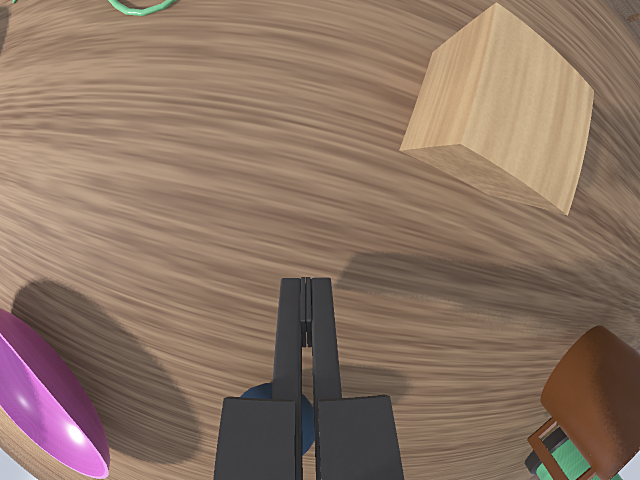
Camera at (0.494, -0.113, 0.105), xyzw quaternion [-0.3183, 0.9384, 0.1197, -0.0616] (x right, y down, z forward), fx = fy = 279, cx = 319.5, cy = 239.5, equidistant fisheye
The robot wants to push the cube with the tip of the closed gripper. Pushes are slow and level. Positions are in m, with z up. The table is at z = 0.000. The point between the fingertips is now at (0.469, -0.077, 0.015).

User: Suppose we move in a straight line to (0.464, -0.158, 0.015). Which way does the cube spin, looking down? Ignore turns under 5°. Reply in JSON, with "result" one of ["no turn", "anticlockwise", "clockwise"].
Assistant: {"result": "clockwise"}

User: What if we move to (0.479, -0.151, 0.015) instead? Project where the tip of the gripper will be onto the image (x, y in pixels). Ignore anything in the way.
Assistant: (414, 107)

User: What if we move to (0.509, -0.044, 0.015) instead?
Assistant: (172, 293)
